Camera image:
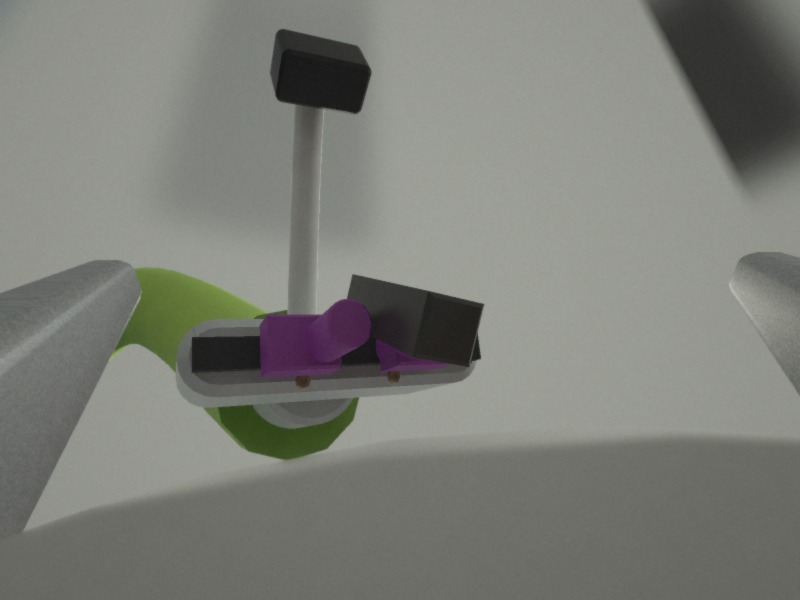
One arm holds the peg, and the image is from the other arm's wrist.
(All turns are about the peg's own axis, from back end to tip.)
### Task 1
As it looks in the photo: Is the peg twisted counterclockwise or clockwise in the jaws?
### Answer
Clockwise

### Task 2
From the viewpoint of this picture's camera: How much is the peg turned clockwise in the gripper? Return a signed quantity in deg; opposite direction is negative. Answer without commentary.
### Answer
10.8
